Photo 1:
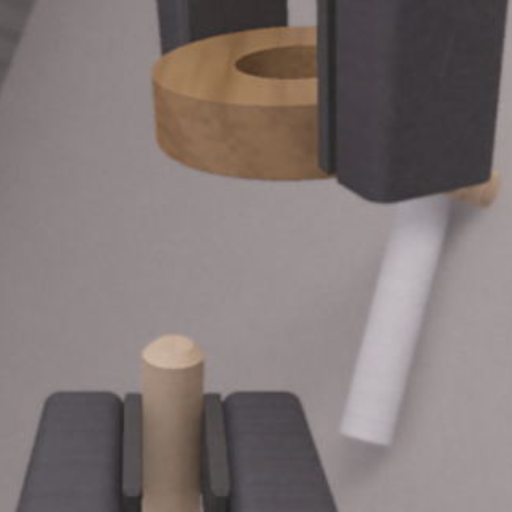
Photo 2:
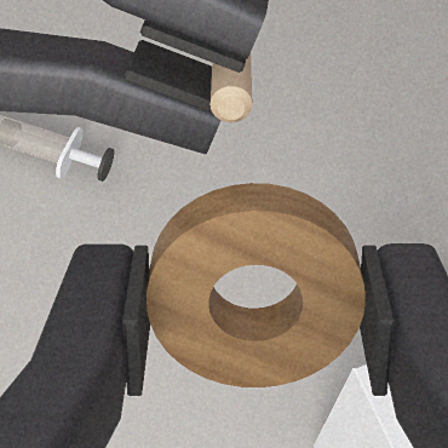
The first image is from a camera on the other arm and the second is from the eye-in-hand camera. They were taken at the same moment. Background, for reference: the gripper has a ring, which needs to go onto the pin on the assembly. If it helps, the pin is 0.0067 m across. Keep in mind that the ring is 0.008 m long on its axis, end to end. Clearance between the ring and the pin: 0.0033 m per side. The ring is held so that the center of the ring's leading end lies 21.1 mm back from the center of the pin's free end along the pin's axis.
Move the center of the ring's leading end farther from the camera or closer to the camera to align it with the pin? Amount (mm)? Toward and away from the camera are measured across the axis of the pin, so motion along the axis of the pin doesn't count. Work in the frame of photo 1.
9.9 mm closer
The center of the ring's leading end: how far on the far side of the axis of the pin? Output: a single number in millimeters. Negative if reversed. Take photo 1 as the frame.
9.9
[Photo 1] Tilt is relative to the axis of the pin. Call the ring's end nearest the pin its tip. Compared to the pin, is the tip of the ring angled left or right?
Right.
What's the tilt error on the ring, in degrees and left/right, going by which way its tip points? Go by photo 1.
4° right
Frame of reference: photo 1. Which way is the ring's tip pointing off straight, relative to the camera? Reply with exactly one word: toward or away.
away
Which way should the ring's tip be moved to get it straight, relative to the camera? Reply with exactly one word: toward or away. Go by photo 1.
toward
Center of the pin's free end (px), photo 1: (173, 344)
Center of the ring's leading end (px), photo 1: (299, 131)
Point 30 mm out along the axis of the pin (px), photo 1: (176, 68)
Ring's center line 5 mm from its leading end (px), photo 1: (298, 85)
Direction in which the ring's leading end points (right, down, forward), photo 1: [0.07, 0.90, 0.43]
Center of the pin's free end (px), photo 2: (231, 108)
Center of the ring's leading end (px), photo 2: (254, 272)
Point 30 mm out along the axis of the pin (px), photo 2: (230, 223)
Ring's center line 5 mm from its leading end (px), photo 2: (255, 292)
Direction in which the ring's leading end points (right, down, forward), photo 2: [0.00, -0.45, 0.89]
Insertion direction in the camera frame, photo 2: [0.01, -0.52, 0.85]
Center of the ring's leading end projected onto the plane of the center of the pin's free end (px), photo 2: (252, 189)
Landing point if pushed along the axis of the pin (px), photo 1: (289, 309)
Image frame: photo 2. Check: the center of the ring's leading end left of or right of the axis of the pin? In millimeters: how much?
3.4 mm right
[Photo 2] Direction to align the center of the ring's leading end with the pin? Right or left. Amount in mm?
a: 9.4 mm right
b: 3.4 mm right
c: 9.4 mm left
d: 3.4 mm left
d
